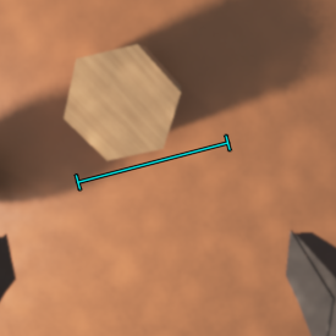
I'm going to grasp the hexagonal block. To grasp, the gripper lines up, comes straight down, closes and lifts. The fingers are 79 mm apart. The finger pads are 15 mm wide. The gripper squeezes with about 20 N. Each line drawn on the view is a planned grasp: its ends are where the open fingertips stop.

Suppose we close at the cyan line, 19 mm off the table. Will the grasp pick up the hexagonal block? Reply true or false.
false
